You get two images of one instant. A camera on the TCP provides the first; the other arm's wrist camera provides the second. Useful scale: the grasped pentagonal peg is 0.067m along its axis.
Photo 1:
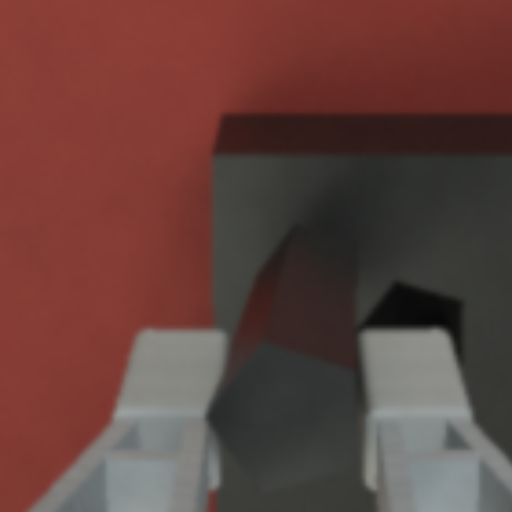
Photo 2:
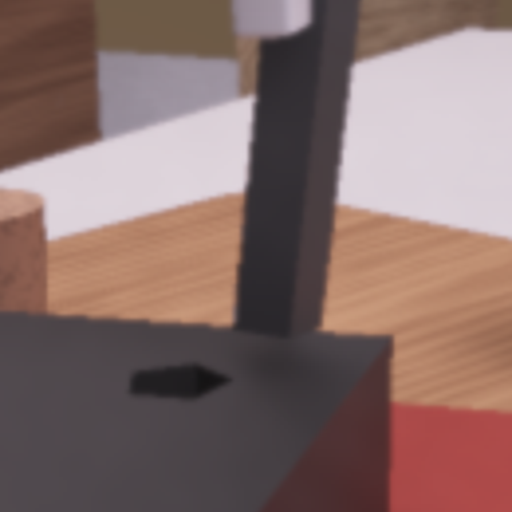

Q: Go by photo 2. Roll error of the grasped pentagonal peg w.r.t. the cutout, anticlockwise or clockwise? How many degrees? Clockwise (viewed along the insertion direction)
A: 0°
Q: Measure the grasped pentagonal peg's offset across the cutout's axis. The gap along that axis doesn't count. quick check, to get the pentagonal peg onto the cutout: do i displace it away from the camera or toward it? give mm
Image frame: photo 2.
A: toward the camera, 10 mm
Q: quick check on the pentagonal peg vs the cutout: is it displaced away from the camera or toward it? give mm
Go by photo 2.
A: away from the camera, 10 mm
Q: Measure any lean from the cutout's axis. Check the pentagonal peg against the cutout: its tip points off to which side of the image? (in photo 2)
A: Left
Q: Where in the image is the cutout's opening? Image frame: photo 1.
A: (413, 335)
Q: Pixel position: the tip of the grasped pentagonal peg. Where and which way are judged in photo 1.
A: (312, 274)
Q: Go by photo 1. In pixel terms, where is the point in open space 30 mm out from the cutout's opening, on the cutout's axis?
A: (433, 420)
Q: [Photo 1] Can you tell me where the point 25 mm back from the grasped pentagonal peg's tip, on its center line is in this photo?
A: (305, 315)
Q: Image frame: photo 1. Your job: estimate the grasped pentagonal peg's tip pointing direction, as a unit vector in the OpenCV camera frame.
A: [0.04, -0.03, 1.00]
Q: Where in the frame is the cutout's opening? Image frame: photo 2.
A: (176, 381)
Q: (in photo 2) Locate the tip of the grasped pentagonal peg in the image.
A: (272, 324)
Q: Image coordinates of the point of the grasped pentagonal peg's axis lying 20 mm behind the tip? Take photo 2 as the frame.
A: (287, 187)
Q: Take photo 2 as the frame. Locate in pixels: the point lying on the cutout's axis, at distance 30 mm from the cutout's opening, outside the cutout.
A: (169, 171)
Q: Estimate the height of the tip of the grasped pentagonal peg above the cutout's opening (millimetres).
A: 5 mm
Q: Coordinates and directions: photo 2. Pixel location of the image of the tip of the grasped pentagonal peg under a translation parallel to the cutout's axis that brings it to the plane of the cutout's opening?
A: (272, 356)
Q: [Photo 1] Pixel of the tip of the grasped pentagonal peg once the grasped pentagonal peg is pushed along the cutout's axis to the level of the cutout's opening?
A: (311, 264)
